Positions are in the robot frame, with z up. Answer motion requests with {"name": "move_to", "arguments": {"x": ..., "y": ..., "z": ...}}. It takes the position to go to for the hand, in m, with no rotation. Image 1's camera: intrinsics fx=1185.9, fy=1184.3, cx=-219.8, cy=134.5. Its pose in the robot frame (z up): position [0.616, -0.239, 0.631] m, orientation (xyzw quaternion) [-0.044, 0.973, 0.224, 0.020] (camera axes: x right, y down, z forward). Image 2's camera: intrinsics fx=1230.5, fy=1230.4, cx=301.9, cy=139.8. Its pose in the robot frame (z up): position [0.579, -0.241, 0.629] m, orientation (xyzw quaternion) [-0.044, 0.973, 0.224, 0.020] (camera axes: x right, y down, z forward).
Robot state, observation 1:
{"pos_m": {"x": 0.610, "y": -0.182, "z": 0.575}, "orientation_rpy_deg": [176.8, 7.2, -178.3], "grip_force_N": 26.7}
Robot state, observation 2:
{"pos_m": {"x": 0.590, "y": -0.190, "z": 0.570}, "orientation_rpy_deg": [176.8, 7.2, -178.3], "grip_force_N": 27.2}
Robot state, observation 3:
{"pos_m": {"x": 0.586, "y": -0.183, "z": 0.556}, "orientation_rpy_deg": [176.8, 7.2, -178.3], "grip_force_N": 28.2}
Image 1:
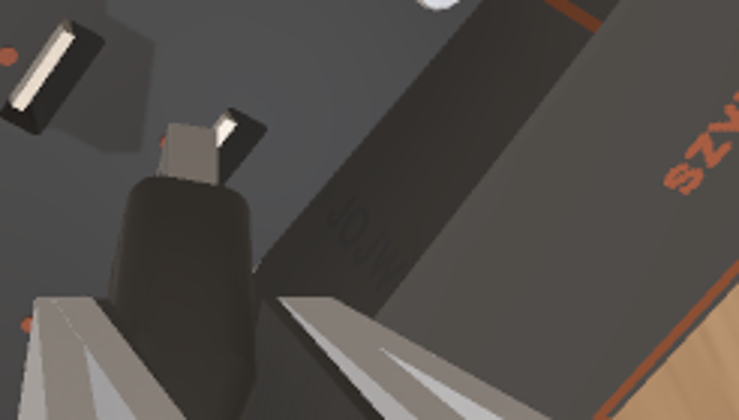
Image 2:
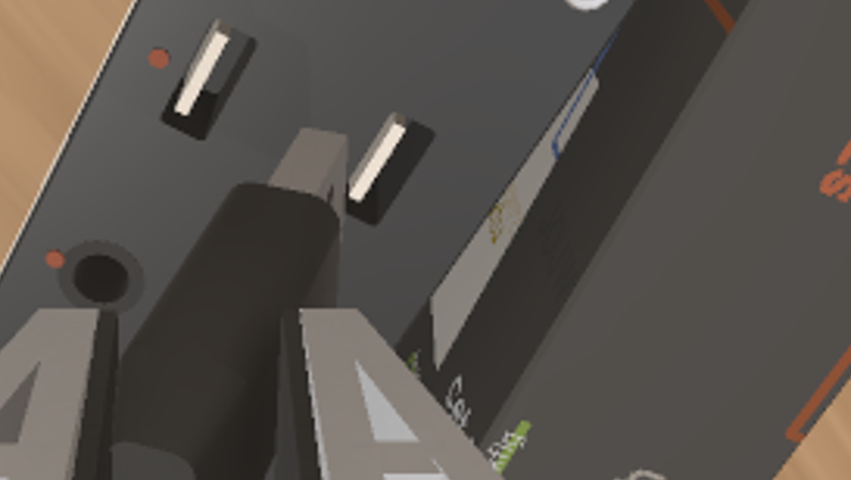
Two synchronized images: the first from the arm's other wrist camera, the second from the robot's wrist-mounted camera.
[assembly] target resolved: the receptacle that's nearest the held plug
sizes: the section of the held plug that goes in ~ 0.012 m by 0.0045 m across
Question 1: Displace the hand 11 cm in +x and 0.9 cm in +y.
{"name": "move_to", "arguments": {"x": 0.696, "y": -0.174, "z": 0.556}}
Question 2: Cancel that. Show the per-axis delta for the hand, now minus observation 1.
{"x": -0.024, "y": -0.001, "z": -0.019}
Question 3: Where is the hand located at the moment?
{"x": 0.586, "y": -0.183, "z": 0.556}
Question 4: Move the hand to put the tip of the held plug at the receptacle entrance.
{"name": "move_to", "arguments": {"x": 0.580, "y": -0.180, "z": 0.547}}
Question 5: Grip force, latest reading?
28.2 N
